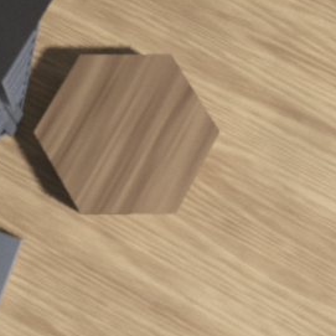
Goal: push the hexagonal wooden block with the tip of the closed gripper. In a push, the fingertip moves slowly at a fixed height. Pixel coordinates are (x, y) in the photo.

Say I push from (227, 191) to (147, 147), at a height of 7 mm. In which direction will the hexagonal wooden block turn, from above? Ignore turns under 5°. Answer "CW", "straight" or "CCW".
straight
